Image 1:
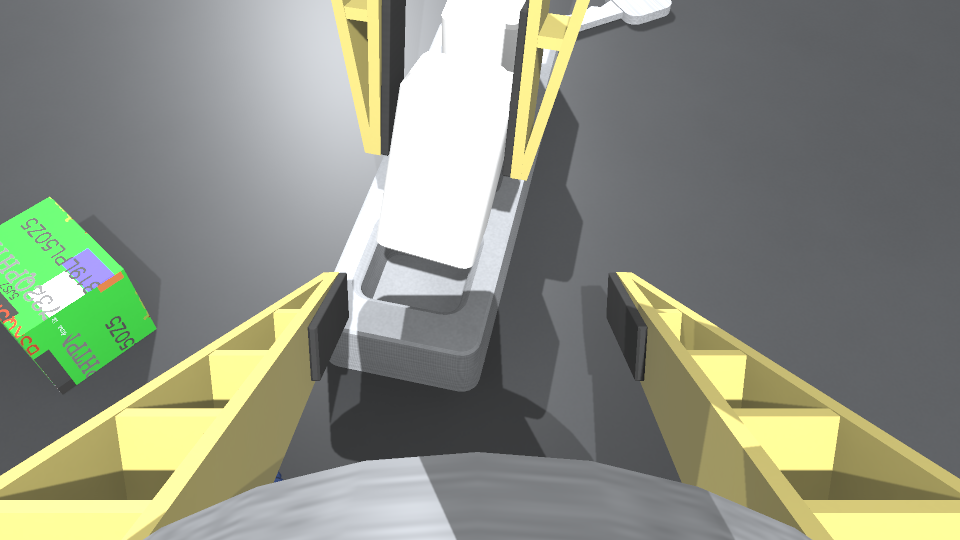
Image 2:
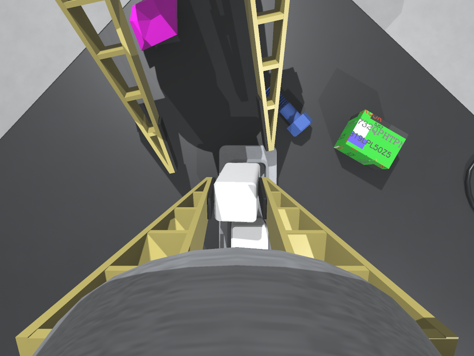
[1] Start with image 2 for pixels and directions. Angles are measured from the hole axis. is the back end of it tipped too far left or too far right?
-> left

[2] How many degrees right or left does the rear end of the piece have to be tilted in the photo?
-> 7° right.

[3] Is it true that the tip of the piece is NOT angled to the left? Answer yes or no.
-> yes

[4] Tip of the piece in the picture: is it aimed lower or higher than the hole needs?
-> higher

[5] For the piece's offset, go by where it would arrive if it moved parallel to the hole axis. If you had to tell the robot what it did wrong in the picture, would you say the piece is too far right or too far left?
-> I'd say it's too far left.

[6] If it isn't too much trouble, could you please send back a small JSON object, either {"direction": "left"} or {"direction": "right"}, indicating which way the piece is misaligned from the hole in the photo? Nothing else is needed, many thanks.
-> {"direction": "left"}
